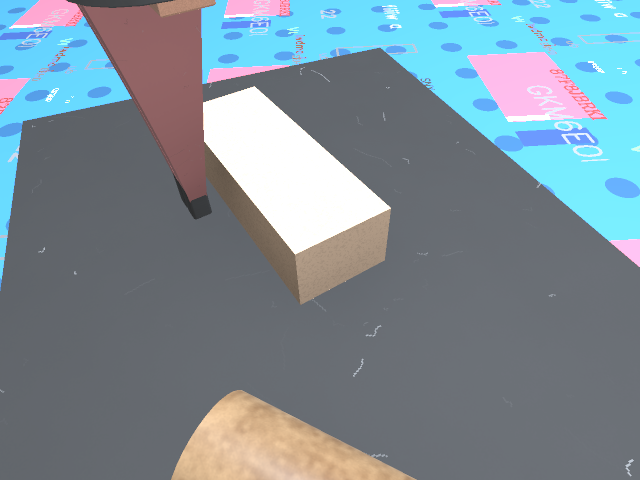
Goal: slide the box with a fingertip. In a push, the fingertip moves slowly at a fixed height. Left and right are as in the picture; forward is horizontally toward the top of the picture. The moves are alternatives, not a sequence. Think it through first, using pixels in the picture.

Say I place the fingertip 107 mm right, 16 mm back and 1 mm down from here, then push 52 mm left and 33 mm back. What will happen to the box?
Center of mass: [274, 179]
Path: [417, 226] to [305, 283]
Looking along the push, its line passes 63 mm left of the center of mass.
Pushing on the left turns it clockwise.
Answer: It slides, and turns clockwise by about 30° (seen from above).

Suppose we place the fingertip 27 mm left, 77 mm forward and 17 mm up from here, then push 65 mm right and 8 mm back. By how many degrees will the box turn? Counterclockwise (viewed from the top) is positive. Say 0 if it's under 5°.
Center of mass: [274, 179]
Path: [169, 97] to [277, 101]
Looking along the push, its line passes 55 mm left of the center of mass.
Pushing on the left turns it clockwise.
Answer: -23

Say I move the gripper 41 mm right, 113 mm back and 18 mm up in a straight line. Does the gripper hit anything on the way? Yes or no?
Path of the gripper's tip: [196, 205] to [248, 419]
Height above the table: 12 mm to 30 mm
After 101 mm, a finger hits the rod at [239, 390].
Answer: Yes

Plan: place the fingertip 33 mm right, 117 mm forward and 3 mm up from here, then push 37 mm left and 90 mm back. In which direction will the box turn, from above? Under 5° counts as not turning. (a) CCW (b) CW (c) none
Center of mass: [274, 179]
Path: [278, 85] to [197, 169]
Looking along the push, its line passes 43 mm right of the center of mass.
Pushing on the right turns it counterclockwise.
Answer: a

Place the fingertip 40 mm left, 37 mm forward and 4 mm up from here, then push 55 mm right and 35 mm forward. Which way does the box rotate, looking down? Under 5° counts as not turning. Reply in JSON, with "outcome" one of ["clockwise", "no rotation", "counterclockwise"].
Center of mass: [274, 179]
Path: [136, 157] to [243, 120]
Looking along the push, its line passes 61 mm left of the center of mass.
Pushing on the left turns it clockwise.
Answer: {"outcome": "clockwise"}

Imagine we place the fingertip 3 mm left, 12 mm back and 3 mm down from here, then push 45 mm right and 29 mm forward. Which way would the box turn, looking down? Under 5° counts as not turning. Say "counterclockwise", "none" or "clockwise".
Center of mass: [274, 179]
Path: [187, 228] to [284, 187]
The line of the push goes through the center of mass.
That leaves almost no lever to turn it.
Answer: none
